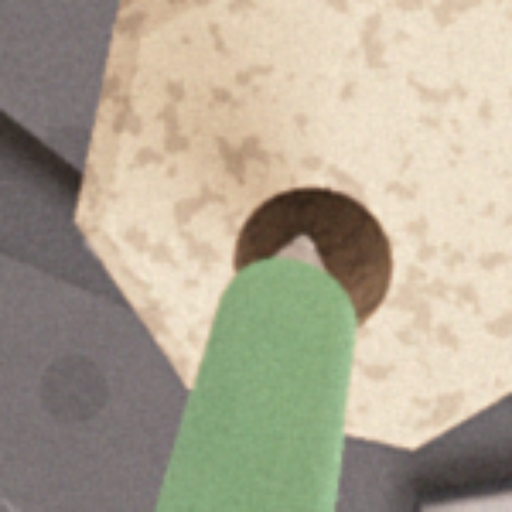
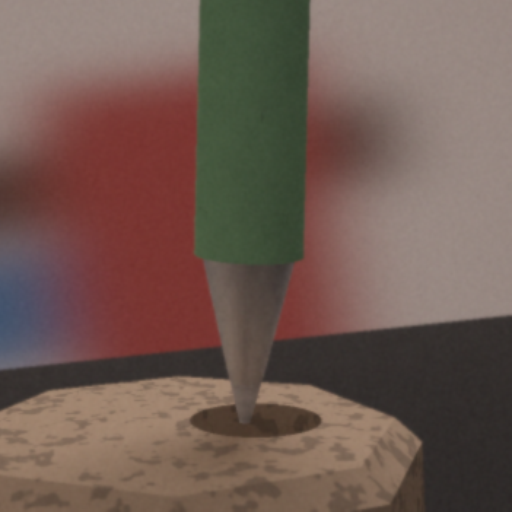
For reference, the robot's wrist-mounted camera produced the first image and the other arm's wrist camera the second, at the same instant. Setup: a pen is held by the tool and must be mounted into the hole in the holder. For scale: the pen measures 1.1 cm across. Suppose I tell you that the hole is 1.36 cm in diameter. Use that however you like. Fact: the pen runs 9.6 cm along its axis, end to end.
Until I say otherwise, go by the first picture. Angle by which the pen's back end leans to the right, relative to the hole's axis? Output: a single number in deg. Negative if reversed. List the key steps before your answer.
Leading end at (303, 242)
30 mm back along its center line: (268, 404)
If it were straight, that would be at (311, 409)
The difference has a component of 42.4 px to the left
At about 14.25 px/mm, that's 42.4 / 14.25 = 3.0 mm
Its back end leans asin(3.0 / 30) = 6° that way, so its leading end points to the right
Answer: -6
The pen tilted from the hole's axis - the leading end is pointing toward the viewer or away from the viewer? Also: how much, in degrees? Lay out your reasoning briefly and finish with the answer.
If it were straight, the pen would be seen about 22° from end-on
It's seen about 22° from end-on
Its back end leans 22 - 22 = 0°
Answer: 0°
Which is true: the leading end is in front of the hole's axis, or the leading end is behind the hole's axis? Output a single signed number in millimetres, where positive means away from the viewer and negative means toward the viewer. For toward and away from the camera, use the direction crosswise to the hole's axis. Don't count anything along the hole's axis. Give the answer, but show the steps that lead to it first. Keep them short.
The first picture: leading end at (303, 242), hole at (312, 263)
The second picture: leading end at (244, 421), hole at (255, 419)
Let g be the gap along the axis, d the offset away from the first picture's camera, and s the offset to the right in the first picture
s ≈ -0.7 mm
In the first picture it looks -1.8 mm out along the axis: 0.39 g + 0.92 d = -1.8
In the second picture it looks -0.3 mm out along the axis: 0.97 g + 0.16 d + 0.19 s = -0.3
Solving: g = 0.2 mm, d = -2.0 mm
Answer: -2.0
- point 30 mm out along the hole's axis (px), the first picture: (322, 435)
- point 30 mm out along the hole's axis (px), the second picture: (245, 129)
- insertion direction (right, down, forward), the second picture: [0.03, 1.00, -0.05]
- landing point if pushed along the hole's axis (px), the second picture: (244, 423)
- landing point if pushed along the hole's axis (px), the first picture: (303, 241)
